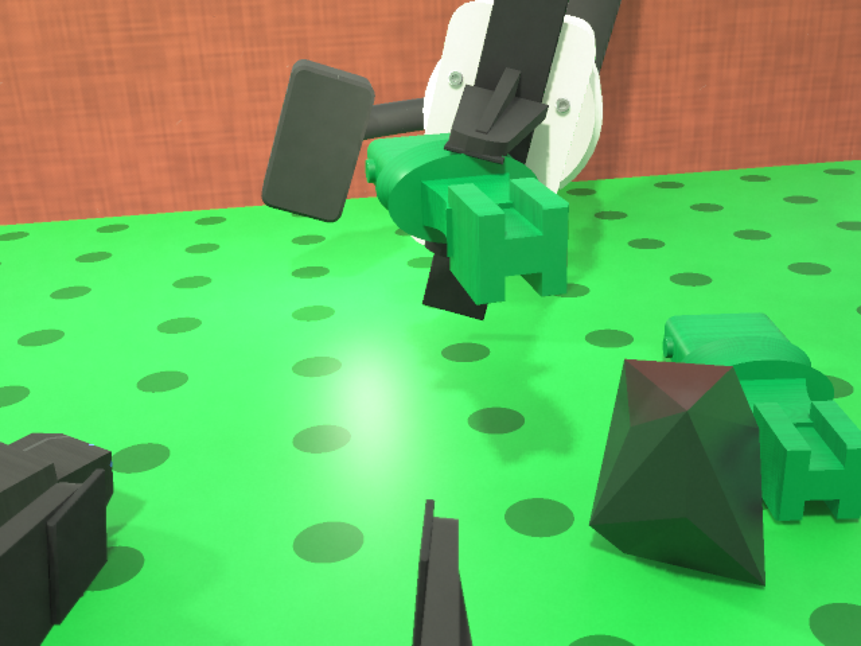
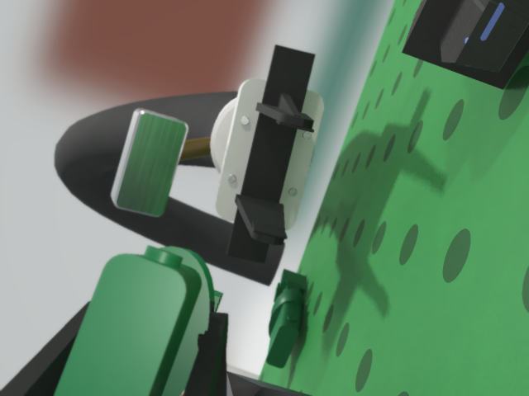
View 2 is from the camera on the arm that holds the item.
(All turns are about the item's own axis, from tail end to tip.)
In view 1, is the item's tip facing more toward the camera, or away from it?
Toward

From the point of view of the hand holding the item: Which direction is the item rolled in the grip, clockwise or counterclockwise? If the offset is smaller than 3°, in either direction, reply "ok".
Clockwise
